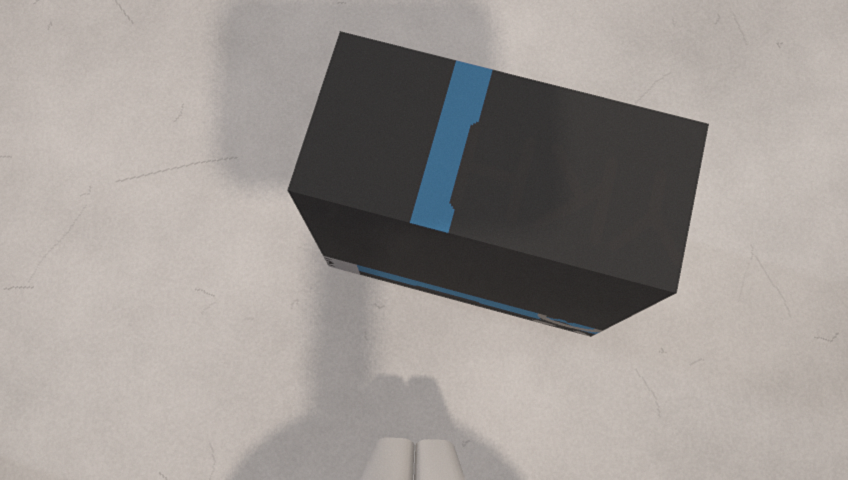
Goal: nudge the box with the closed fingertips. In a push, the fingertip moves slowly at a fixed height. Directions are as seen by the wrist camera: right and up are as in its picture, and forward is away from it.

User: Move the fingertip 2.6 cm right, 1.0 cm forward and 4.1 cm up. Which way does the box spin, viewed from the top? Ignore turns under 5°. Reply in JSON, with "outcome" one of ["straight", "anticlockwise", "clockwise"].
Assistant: {"outcome": "anticlockwise"}

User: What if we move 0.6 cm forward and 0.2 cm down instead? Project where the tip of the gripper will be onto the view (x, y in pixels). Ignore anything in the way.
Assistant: (414, 459)

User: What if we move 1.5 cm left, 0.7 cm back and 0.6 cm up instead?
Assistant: (336, 441)

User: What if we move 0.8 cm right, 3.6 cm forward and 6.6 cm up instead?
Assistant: (448, 145)
